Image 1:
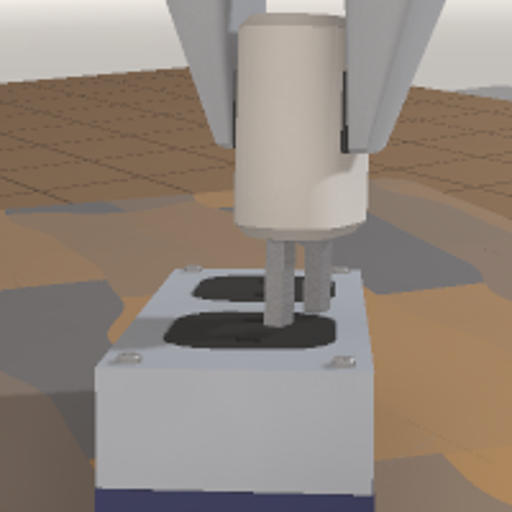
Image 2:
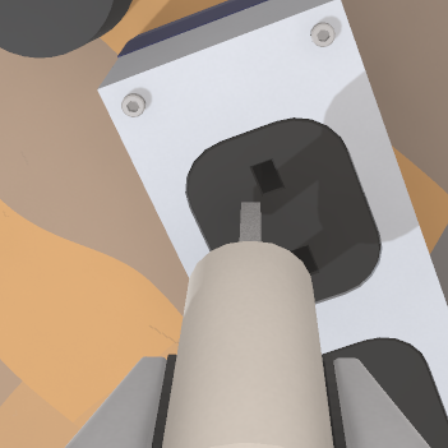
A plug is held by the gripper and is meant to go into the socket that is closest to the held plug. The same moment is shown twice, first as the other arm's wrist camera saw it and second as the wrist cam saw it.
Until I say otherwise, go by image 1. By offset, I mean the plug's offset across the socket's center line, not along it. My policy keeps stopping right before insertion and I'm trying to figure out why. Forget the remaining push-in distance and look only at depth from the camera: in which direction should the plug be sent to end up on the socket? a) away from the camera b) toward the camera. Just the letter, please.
b
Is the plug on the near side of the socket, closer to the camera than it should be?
No
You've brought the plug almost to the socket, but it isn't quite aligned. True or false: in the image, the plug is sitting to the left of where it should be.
False
